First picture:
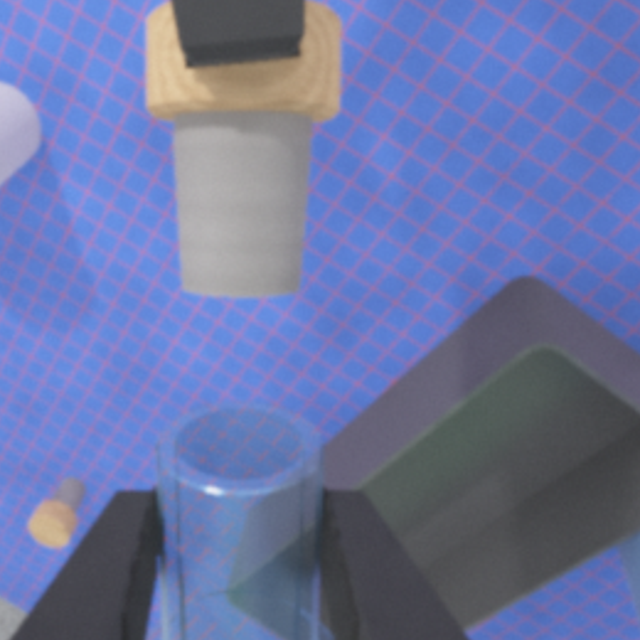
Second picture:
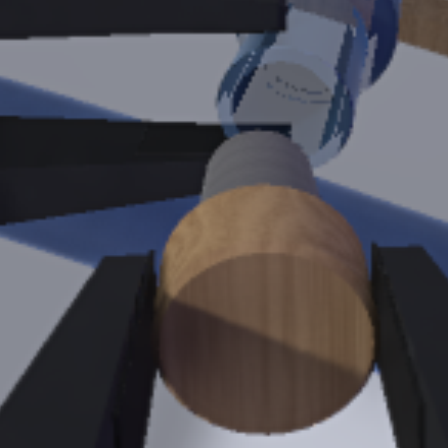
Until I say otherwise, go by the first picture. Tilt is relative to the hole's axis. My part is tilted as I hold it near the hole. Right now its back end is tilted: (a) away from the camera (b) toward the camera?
a
